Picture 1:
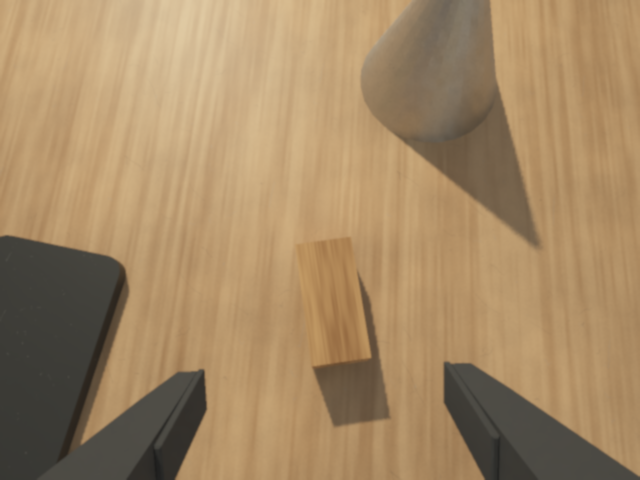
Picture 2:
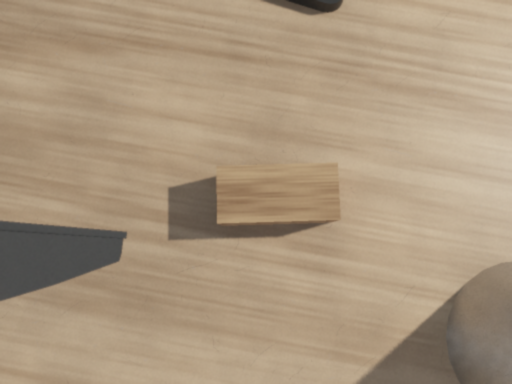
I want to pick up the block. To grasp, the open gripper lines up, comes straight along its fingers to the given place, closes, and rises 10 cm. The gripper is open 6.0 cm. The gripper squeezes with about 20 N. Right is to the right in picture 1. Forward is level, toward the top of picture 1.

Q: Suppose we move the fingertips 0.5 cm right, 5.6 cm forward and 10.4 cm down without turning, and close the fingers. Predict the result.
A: The fingers miss it, and close on air.
